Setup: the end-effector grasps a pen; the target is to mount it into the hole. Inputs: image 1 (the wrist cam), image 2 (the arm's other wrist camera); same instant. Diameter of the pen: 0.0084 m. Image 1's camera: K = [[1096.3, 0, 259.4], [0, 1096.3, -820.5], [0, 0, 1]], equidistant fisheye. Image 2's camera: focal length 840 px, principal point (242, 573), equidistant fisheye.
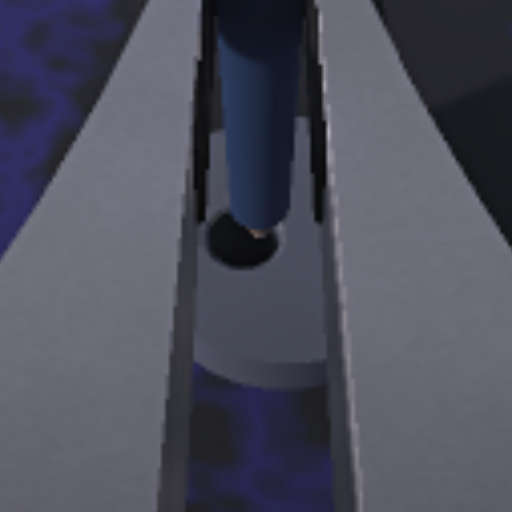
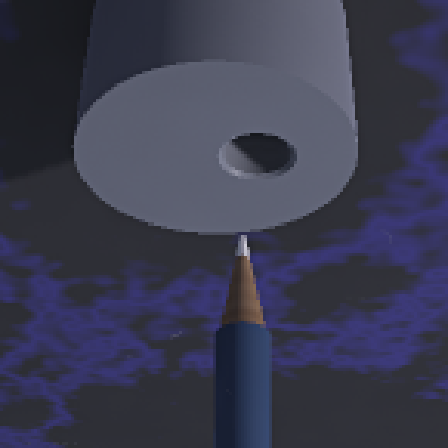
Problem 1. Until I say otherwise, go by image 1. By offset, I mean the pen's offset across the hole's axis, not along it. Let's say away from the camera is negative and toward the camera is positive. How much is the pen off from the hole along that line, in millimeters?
+6.4 mm

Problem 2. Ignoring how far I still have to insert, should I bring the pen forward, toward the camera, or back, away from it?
I should bring it back.

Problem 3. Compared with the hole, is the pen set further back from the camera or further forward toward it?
Further forward

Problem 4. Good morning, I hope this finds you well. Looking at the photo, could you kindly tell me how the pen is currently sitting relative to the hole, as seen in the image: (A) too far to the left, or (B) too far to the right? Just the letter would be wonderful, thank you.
B

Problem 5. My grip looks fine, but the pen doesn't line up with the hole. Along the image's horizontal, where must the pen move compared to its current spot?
To the left of it.

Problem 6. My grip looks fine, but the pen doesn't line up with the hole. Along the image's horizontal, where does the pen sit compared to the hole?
To the right of it.
